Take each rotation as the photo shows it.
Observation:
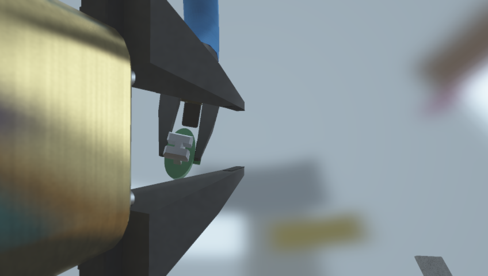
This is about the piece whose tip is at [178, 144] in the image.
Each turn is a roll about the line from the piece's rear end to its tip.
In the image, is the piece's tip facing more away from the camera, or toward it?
Toward

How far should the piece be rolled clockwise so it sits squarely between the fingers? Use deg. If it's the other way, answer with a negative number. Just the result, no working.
-4
